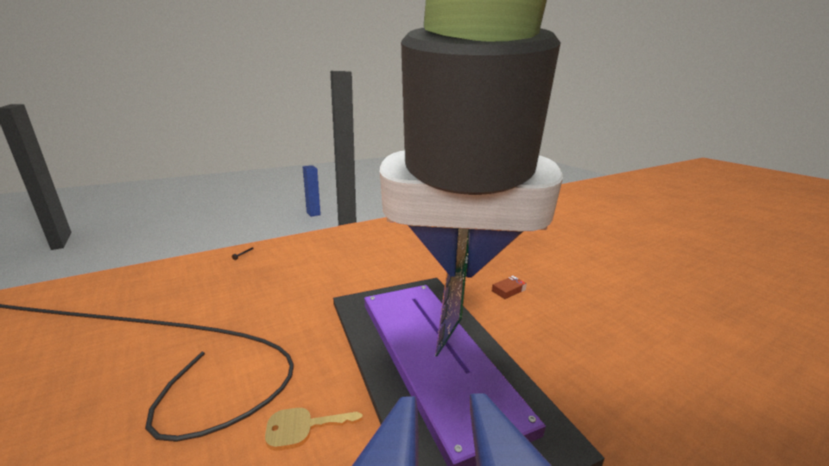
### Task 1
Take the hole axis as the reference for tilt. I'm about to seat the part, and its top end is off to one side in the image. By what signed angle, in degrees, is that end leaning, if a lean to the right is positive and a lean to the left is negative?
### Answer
12°
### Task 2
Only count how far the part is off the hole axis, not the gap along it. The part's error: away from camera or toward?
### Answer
Toward the camera.
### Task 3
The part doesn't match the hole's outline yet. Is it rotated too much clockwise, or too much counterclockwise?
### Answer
It's rotated too much clockwise.
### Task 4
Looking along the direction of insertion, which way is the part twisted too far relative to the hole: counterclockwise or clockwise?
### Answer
clockwise
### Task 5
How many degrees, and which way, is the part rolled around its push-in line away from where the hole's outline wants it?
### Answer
30° clockwise.
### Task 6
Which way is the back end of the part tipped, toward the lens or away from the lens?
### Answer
Toward the lens
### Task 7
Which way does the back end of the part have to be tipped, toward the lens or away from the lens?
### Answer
Away from the lens
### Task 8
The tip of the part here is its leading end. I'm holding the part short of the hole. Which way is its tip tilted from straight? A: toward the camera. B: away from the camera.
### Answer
B
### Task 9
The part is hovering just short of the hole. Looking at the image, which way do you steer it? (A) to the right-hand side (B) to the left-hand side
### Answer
B
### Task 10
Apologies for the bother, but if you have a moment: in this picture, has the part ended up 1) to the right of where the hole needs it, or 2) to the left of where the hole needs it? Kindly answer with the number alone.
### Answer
1
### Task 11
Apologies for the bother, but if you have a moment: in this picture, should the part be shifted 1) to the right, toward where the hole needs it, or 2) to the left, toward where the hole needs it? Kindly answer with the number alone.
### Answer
2
